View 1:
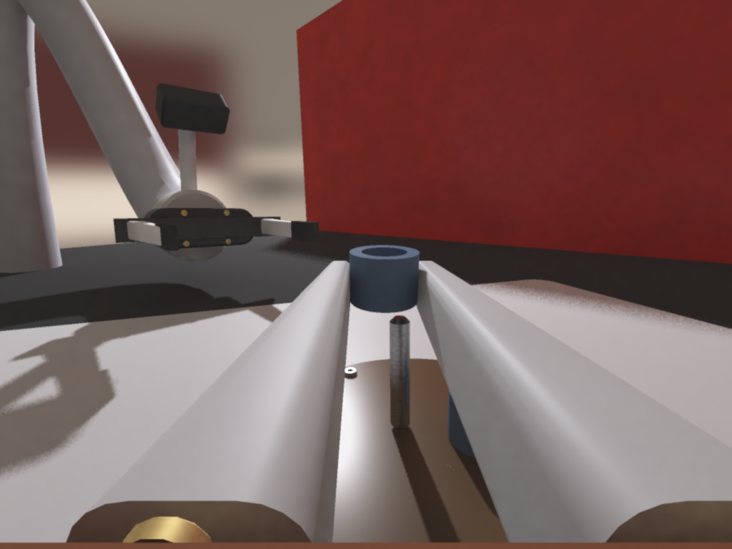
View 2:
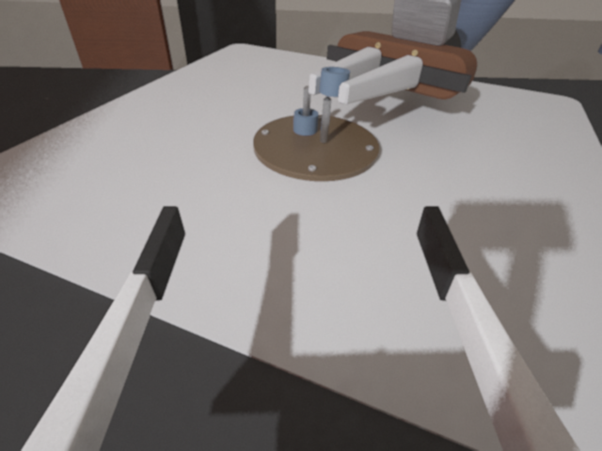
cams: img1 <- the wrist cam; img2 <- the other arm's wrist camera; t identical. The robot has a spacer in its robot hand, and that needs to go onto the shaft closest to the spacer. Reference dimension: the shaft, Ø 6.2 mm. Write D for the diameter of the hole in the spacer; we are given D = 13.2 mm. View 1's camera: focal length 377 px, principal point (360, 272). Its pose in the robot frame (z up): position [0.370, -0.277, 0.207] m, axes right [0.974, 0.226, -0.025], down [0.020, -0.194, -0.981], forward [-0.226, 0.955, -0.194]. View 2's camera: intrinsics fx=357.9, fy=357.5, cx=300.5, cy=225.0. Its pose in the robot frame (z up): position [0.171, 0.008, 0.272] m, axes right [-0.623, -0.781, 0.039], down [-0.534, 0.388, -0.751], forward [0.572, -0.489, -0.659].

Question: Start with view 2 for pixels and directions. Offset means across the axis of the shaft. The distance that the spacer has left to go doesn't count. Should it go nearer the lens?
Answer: No
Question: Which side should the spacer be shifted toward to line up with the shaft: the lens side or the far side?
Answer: the far side
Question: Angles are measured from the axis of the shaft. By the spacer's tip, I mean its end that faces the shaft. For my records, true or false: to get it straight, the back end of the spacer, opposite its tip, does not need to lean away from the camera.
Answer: True
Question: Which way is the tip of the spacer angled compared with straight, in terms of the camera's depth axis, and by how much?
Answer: Toward the camera, 3.8°
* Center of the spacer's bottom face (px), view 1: (383, 301)
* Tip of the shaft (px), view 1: (399, 316)
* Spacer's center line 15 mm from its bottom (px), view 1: (384, 251)
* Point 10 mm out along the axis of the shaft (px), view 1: (399, 284)
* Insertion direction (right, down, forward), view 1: [0.03, 0.98, 0.19]
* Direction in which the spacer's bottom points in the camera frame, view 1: [0.00, 0.97, 0.25]
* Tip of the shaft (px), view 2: (327, 97)
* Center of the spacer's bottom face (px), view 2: (333, 92)
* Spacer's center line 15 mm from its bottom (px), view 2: (335, 70)
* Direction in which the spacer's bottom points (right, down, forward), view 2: [-0.06, 0.79, 0.61]
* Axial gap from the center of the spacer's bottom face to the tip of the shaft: 0.5 cm
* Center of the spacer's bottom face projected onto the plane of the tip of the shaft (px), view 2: (332, 99)
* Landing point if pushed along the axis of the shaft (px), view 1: (383, 316)
